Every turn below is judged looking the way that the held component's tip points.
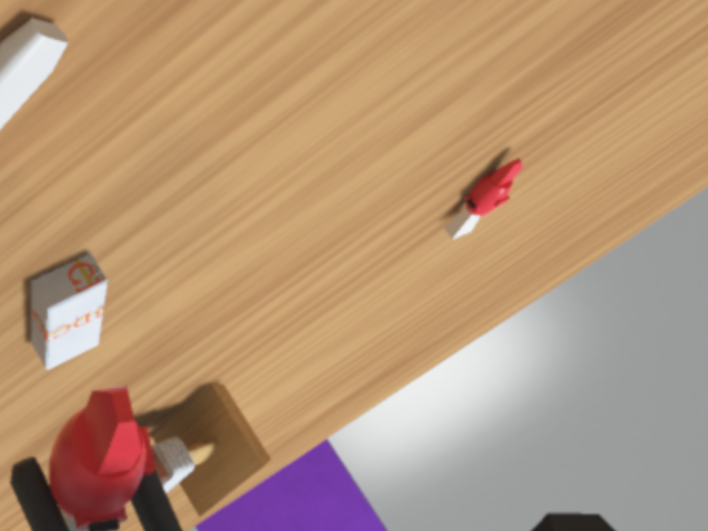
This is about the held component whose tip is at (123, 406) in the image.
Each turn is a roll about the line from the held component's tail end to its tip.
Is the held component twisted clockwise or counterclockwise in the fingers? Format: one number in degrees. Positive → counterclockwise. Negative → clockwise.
18

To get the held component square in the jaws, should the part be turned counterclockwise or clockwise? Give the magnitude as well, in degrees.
Clockwise, 18 deg
